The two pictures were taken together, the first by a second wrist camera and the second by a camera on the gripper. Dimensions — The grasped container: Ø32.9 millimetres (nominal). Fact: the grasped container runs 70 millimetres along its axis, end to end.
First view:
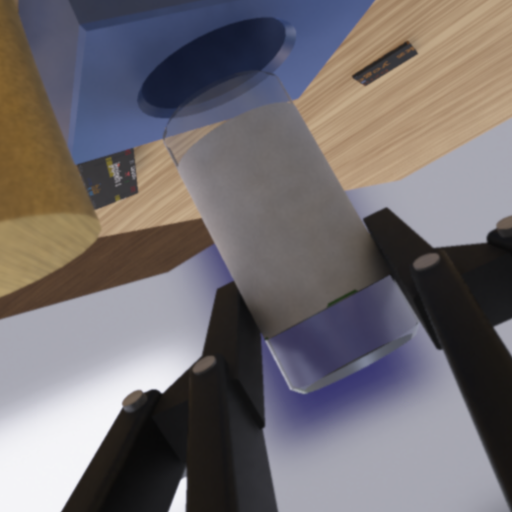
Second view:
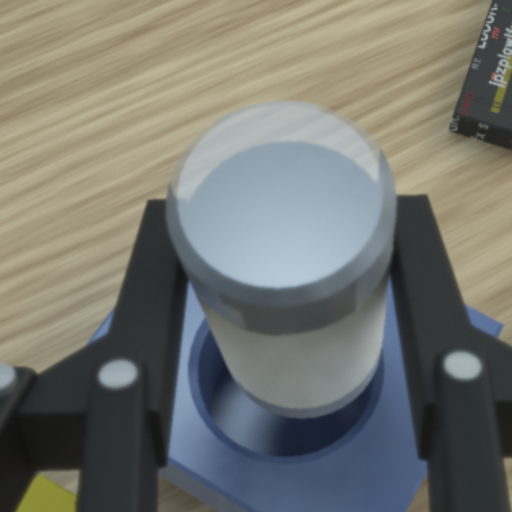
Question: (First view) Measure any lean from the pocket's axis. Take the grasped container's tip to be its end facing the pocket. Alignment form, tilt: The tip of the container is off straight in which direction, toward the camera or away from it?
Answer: The tip is off straight by 1.8° away from the camera.
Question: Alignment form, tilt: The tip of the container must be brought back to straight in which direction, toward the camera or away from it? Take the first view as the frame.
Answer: The tip must be brought back 1.8° toward the camera.
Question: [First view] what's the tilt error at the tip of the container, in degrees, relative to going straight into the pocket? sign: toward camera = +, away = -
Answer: -1.8°
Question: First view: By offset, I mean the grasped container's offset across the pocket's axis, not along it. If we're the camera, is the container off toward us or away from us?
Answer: away from us
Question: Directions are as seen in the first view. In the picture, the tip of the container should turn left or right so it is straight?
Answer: right
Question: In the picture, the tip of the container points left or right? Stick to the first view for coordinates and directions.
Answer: left
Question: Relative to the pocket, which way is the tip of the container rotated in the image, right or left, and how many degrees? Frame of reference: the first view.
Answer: Left, 2.9 degrees
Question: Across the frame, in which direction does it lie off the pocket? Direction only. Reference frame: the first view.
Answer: left
